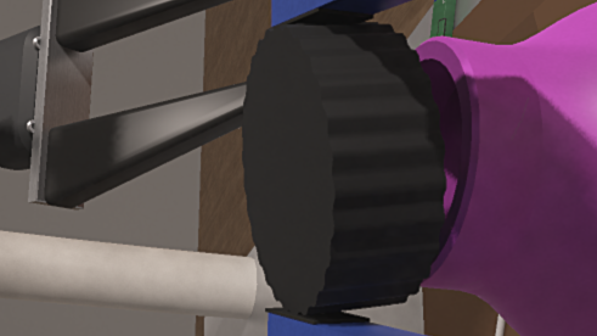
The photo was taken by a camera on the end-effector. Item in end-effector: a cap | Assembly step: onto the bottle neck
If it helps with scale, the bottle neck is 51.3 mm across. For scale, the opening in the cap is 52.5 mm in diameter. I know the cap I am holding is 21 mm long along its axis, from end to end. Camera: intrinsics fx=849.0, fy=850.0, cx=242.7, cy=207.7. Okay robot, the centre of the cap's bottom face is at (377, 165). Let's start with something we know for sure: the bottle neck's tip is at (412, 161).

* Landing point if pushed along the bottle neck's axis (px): (412, 169)
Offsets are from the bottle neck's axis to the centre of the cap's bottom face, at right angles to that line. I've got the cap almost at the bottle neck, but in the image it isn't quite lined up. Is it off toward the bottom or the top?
bottom
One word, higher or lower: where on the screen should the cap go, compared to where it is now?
higher
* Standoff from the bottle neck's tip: 8 mm
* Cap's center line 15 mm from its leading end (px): (307, 170)
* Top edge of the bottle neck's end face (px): (429, 41)
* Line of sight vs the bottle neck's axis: 66 degrees
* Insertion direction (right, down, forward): [0.97, 0.11, 0.22]
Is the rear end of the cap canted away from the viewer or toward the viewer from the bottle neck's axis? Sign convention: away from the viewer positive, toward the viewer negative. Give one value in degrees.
-3
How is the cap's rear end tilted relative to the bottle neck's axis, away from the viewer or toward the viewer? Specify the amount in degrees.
3 degrees toward
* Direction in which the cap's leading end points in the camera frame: [0.96, -0.08, 0.26]
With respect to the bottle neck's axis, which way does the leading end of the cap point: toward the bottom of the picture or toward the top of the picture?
Up
